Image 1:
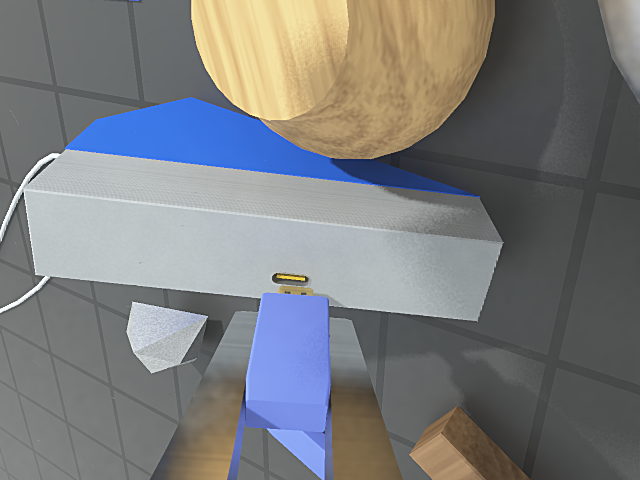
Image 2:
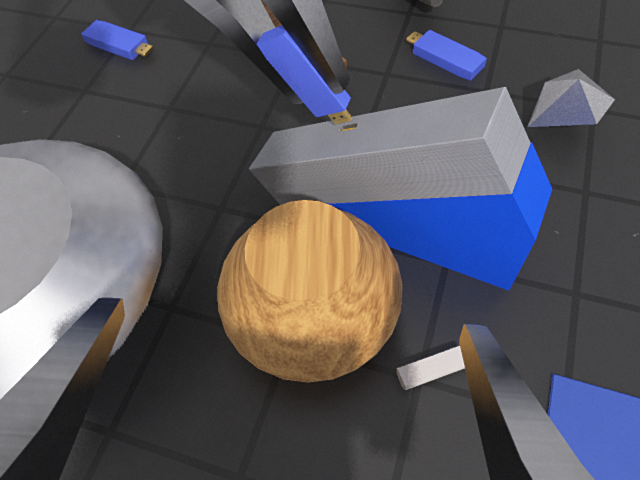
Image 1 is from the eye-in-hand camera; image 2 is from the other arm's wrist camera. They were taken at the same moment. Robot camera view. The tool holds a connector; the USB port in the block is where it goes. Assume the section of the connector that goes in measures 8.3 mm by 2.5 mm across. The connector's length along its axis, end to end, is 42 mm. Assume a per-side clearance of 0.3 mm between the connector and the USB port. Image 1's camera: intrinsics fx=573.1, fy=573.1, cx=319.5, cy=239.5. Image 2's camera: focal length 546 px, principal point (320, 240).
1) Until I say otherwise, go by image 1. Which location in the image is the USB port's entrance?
(290, 279)
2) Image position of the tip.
(295, 290)
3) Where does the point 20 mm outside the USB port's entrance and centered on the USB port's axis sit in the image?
(285, 334)
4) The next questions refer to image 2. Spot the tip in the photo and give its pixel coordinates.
(343, 120)
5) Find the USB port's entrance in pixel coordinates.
(348, 127)
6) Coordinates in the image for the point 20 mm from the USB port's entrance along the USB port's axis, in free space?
(319, 85)
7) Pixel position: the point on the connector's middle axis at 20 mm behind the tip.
(312, 82)
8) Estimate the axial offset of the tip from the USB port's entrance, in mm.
2.1
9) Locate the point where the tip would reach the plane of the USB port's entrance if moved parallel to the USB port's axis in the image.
(346, 125)
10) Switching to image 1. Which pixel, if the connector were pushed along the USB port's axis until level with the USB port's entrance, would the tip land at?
(296, 285)
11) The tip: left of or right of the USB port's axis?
right
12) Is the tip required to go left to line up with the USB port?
yes
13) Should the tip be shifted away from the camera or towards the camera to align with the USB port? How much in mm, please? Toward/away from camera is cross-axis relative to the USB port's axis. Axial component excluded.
1.5 mm towards
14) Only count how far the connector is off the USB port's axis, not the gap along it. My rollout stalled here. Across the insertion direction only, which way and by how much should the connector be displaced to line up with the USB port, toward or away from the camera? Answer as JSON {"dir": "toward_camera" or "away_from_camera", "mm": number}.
{"dir": "toward_camera", "mm": 1.5}
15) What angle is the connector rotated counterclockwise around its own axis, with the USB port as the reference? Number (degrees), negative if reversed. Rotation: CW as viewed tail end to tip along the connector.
2
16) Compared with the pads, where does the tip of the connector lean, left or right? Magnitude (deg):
0°
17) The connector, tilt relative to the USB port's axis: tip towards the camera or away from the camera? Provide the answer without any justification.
away
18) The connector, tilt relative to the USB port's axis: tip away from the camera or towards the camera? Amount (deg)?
6° away
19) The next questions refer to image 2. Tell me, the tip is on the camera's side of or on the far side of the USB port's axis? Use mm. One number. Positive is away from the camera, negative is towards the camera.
2.1
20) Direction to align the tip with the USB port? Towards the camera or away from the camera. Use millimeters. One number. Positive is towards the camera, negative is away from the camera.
2.1
